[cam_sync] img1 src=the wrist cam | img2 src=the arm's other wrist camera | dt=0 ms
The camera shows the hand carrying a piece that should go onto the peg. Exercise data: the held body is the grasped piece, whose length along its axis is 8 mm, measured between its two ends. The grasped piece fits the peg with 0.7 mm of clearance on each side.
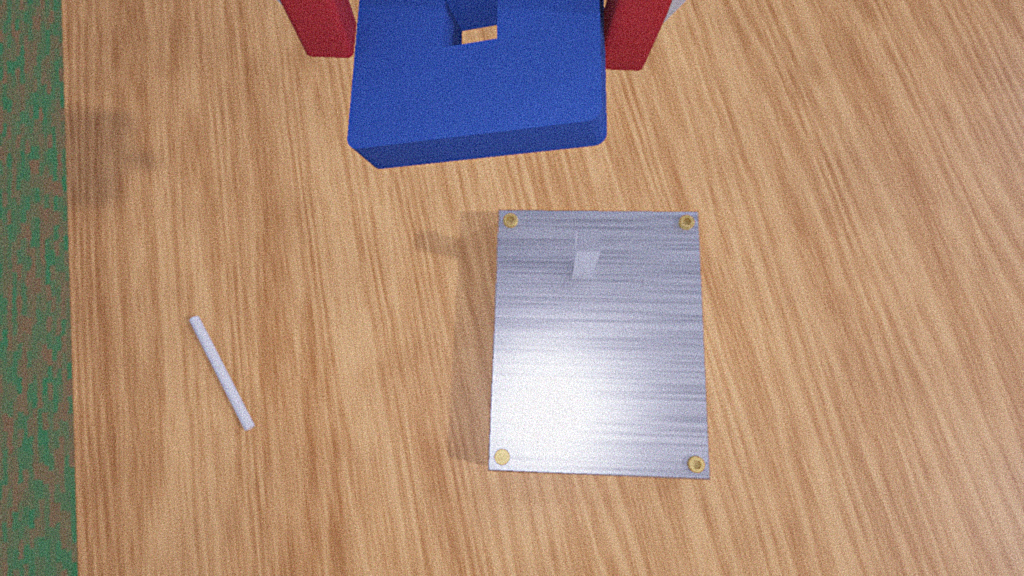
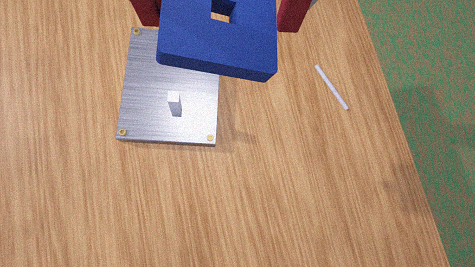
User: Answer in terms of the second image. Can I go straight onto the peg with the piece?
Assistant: No. Tilt the piece's tail end 12 degrees to the left, pivoting on its bottom. Shift the piece 24.1 mm to the left and 8.2 mm further from the camera. Then slide it straight on.
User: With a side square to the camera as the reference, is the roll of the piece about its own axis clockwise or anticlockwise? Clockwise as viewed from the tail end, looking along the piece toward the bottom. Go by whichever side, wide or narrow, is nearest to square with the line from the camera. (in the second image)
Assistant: Anticlockwise
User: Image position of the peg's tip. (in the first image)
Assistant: x=588, y=240
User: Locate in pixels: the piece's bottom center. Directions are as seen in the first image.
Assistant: x=485, y=49
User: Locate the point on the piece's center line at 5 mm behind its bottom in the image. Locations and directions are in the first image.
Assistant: x=476, y=31
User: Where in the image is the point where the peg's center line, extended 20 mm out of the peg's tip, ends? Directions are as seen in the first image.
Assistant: x=593, y=219
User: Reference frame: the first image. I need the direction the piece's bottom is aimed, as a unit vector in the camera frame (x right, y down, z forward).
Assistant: [0.26, 0.21, 0.94]
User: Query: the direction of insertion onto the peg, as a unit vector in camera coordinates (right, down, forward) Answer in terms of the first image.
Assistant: [0.06, 0.22, 0.97]
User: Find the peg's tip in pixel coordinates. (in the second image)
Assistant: x=173, y=96
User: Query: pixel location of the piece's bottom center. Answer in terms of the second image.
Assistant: x=217, y=24
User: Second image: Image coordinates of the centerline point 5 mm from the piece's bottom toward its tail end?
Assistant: x=221, y=15
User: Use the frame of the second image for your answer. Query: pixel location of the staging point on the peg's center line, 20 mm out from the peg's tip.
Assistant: x=170, y=85
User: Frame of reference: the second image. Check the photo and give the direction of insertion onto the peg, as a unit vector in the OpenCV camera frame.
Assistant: [-0.15, 0.22, 0.96]
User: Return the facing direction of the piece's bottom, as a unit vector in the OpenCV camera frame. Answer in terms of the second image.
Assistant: [-0.35, 0.21, 0.91]
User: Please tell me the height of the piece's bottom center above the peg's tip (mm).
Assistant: 93.7 mm
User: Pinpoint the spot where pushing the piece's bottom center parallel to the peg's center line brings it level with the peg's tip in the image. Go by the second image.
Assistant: x=207, y=105
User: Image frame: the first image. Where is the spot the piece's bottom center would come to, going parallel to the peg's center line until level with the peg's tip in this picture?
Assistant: x=515, y=226
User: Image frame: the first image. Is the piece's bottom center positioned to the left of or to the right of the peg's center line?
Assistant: Left
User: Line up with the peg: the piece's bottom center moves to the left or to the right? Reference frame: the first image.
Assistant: Right
